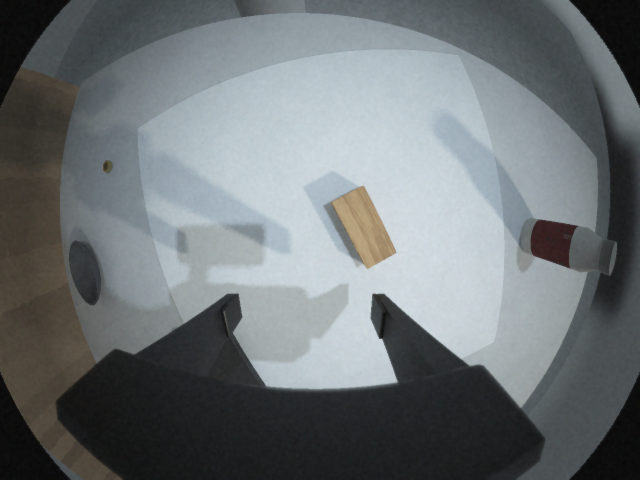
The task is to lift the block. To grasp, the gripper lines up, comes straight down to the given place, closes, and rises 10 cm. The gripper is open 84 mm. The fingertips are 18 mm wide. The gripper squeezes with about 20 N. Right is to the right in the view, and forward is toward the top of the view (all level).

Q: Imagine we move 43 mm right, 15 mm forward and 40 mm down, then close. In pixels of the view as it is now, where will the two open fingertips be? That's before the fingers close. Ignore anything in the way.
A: (308, 266) and (411, 263)

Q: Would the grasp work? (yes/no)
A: no

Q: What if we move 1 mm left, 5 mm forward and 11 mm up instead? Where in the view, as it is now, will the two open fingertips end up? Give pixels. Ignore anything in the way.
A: (232, 305) and (374, 306)

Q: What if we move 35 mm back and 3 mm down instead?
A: (248, 345) and (364, 346)

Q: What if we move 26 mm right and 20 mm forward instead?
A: (277, 278) and (412, 275)

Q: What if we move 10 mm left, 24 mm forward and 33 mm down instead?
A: (239, 257) and (350, 257)
